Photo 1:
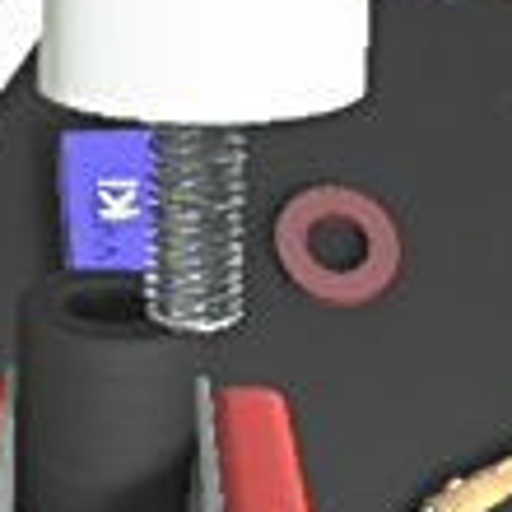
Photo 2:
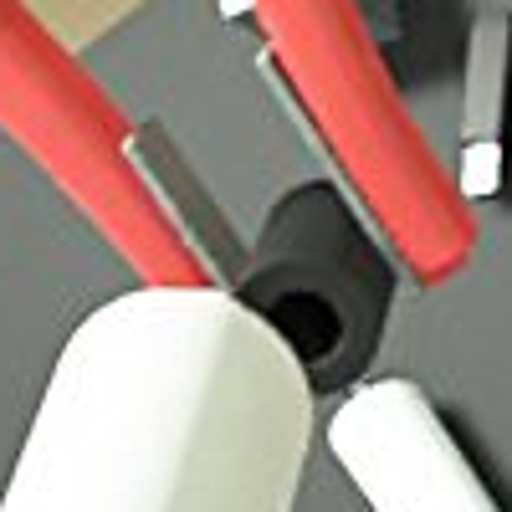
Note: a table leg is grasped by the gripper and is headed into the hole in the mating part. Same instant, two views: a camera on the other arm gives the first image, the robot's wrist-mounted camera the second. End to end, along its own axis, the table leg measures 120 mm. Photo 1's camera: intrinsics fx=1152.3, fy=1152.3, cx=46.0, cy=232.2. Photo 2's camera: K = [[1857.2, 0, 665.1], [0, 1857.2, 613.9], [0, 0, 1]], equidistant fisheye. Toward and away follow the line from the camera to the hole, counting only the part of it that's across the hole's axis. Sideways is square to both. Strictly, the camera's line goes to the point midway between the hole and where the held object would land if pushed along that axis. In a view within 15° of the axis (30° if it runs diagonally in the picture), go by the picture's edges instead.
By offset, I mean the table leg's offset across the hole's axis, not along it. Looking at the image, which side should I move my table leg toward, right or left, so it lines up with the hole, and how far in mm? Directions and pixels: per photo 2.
Right, 9 mm
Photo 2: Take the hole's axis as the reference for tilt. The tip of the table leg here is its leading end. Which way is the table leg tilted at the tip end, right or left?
Left
